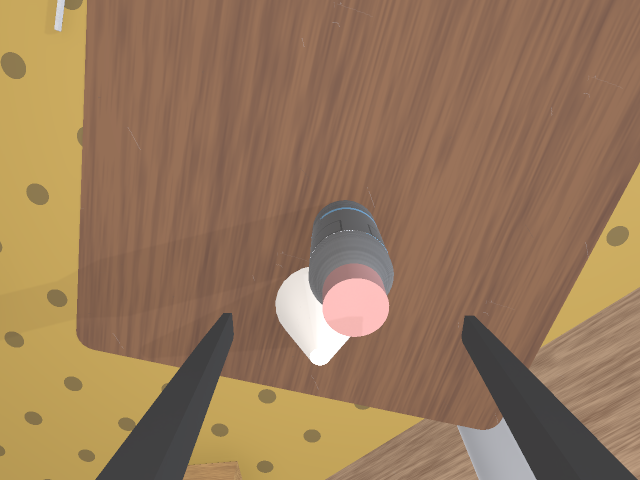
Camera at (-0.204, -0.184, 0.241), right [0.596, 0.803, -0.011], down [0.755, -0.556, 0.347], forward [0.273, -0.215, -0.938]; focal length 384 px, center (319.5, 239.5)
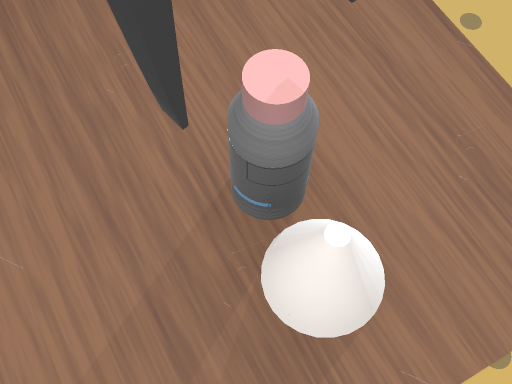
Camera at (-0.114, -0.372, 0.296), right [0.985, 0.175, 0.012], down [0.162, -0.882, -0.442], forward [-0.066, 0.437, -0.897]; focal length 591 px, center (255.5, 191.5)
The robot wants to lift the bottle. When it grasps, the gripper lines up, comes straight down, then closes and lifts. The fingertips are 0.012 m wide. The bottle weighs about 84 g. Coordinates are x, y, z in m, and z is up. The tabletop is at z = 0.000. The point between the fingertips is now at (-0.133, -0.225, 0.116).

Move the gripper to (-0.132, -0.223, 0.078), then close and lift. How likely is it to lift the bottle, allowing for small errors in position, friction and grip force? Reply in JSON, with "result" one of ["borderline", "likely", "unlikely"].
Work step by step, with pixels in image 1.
Open fingertips: (256, 279) and (440, 281)
Their height above the table: 0.078 m
Way in: clear.
The fingers overlap it by 0.022 m from their tips.
Width at the pads: 0.033 m
Once gripped, the pads press on it about 30° from head-on.
Weight: about 84 g
Center of mass: (348, 256), 0.002 m horizontally from the middle of where it's gripped
The pads can hold that.
Answer: {"result": "likely"}

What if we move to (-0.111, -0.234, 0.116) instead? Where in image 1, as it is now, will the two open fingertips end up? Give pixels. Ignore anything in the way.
(252, 374) and (470, 377)

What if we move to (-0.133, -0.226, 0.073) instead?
(251, 276) and (431, 277)

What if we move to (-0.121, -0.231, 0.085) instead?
(255, 312) and (441, 314)

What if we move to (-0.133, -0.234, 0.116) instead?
(215, 336) and (441, 338)
